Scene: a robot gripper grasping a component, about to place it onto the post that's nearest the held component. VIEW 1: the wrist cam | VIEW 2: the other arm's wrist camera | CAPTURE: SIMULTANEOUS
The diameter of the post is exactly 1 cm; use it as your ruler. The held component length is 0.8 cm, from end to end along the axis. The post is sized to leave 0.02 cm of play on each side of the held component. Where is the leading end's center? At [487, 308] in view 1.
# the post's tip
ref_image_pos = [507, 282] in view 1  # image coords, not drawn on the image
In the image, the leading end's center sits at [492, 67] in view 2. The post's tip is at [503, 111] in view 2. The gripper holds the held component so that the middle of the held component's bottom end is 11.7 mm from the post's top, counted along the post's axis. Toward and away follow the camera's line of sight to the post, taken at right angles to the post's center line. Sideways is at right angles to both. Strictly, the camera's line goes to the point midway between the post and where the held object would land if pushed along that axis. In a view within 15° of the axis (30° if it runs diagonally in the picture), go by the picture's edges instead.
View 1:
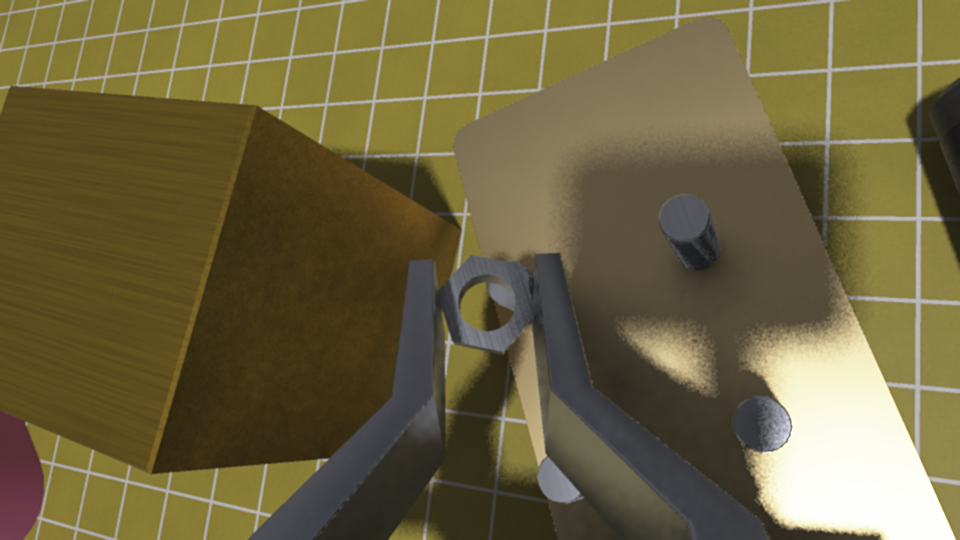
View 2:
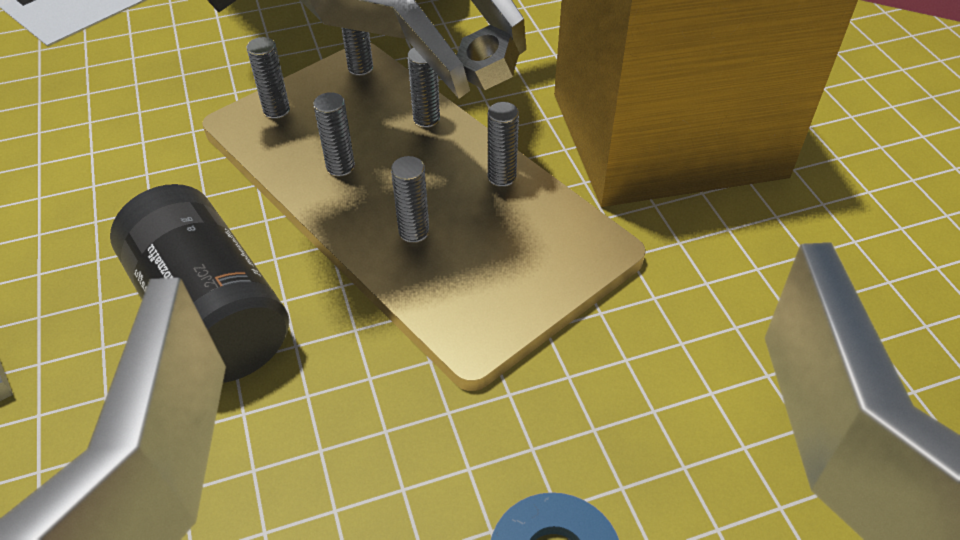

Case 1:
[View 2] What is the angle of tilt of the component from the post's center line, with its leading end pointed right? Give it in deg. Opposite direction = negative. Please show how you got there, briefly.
Leading end at [492, 67]
10 mm back along its center line: [480, 44]
If it were straight, that would be at [492, 39]
The difference has a component of 11.5 px left
At about 3.38 px/mm, that's 11.5 / 3.38 = 3.4 mm
Its rear end leans asin(3.4 / 10) = 20° that way, so its leading end points right
Final answer: 20

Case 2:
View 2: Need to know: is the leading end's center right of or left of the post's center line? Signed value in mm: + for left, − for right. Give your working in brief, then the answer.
Leading end at [492, 67], post at [503, 111]
Gap along the axis ≈ 11.7 mm
Pushed straight on, it lands at [492, 98]
Its miss has a component of 11.3 px left
Scale that way ≈ 3.19 px/mm
Offset = 11.3 / 3.19 = 3.5 mm
Final answer: 3.5

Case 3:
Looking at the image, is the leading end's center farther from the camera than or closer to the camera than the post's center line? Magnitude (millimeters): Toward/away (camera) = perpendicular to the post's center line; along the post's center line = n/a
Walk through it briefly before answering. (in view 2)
View 2: leading end at [492, 67], post at [503, 111]
View 1: leading end at [487, 308], post at [507, 282]
Let g be the gap along the axis, d the offset away from view 2's camera, and s the offset to the right in view 2
s ≈ -3.6 mm
In view 2 it looks 13.2 mm out along the axis: 0.77 g + 0.63 d + 0.01 s = 13.2
In view 1 it looks 6.3 mm across the axis (down is positive): 1.0 d + 0.05 s = 6.3
Solving: g = 11.9 mm, d = 6.5 mm
Final answer: Farther, 6.5 mm

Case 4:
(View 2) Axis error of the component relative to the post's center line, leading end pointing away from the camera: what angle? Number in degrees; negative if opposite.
9

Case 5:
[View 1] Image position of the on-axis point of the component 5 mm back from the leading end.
[486, 305]

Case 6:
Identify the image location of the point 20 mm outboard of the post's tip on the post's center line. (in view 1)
[469, 262]

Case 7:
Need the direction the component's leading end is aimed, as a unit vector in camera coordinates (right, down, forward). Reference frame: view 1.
[0.02, 0.20, 0.98]

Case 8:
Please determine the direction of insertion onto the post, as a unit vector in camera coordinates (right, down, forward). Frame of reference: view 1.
[0.39, 0.21, 0.90]

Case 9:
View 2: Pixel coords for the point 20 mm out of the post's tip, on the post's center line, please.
[504, 57]

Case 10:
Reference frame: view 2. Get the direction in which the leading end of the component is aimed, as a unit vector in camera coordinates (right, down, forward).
[0.35, 0.49, 0.80]

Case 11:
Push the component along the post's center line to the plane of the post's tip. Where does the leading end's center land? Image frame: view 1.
[508, 317]
